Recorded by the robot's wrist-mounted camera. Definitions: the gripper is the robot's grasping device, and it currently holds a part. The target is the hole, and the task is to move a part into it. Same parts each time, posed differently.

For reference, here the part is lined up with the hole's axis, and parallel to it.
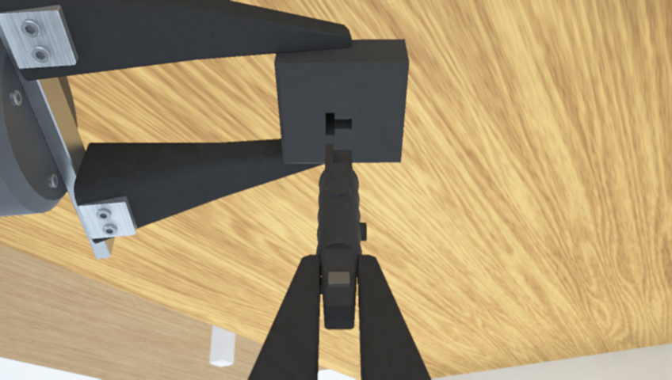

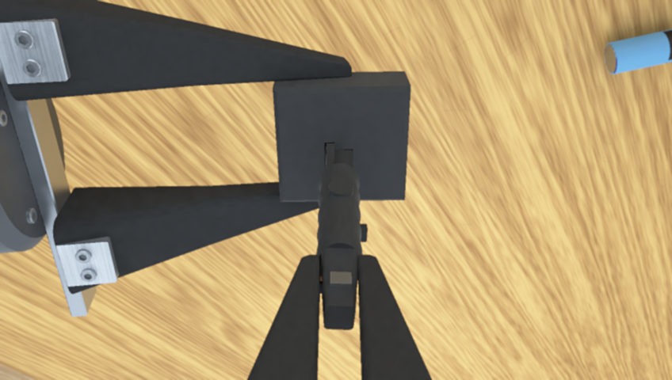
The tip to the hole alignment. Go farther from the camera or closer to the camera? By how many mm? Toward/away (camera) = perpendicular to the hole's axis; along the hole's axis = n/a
2 mm farther
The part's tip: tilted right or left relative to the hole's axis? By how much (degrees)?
1 degree right

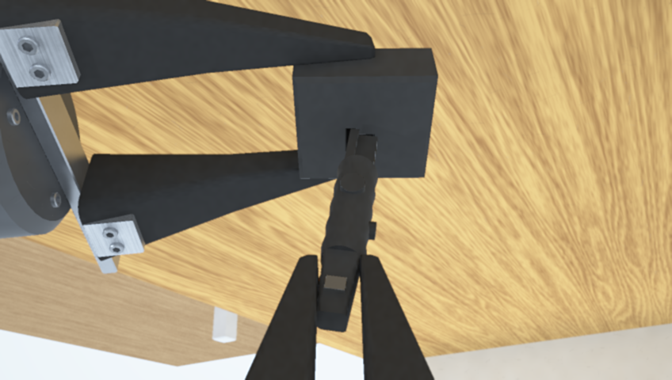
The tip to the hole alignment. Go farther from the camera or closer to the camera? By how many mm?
3 mm farther
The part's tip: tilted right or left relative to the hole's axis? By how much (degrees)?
9 degrees right
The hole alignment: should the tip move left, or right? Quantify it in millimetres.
1 mm left

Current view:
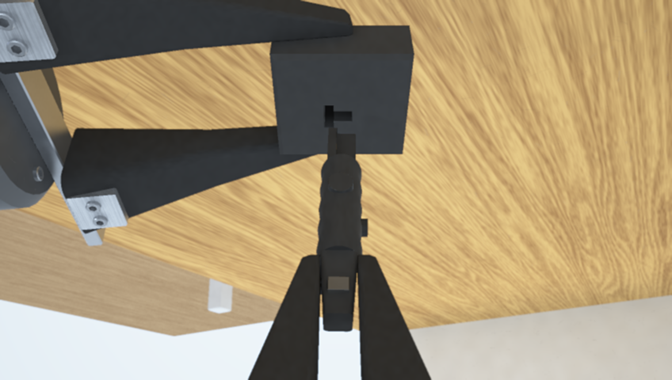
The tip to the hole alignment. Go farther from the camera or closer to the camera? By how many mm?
0 mm
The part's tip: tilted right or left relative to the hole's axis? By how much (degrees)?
1 degree right
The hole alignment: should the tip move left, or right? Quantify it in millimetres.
1 mm left

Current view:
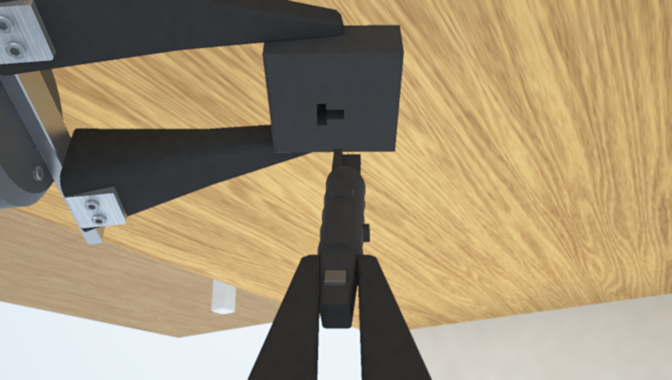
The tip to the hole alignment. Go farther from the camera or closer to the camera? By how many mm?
7 mm closer
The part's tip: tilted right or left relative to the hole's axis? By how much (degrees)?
3 degrees right
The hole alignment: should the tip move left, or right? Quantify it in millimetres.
6 mm left

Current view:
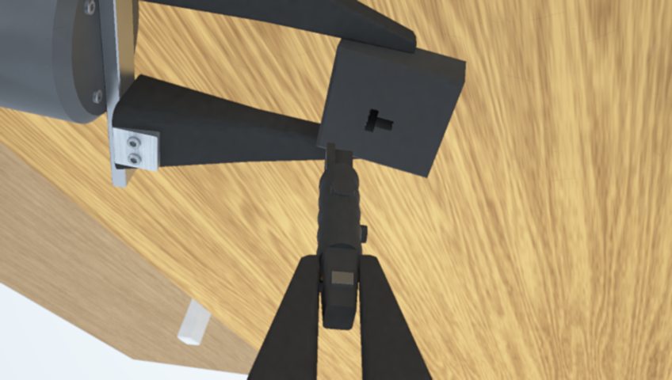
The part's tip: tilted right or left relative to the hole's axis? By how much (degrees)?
12 degrees left
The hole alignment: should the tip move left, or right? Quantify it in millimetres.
10 mm right

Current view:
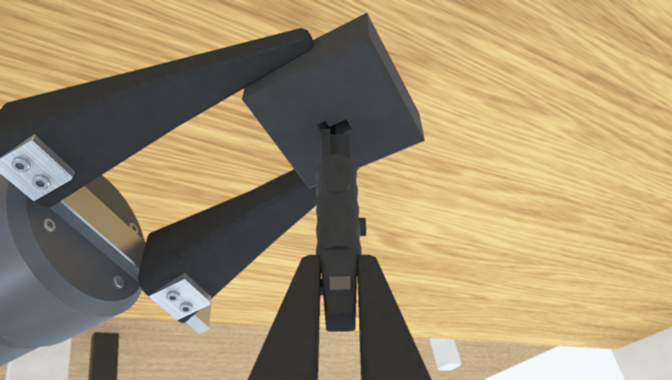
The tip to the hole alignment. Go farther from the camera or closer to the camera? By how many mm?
2 mm closer
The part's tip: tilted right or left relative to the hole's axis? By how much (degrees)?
1 degree left
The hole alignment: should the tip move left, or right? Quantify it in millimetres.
0 mm

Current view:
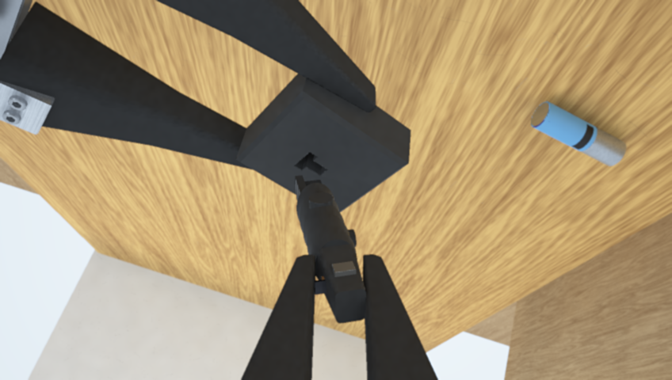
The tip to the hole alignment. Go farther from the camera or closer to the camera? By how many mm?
2 mm closer
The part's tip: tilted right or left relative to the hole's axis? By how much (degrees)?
14 degrees left
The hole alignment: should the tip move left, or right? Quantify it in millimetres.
0 mm
